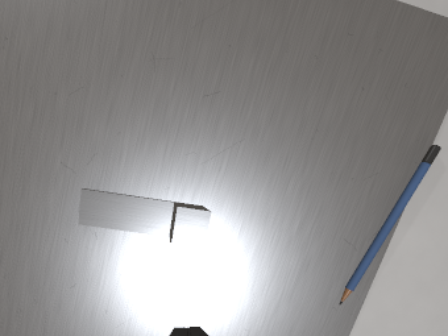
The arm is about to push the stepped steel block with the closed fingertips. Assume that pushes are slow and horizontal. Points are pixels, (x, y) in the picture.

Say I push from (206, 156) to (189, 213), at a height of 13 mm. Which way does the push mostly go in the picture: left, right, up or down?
down

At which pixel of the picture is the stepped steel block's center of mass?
(164, 220)

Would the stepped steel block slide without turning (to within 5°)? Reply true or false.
false
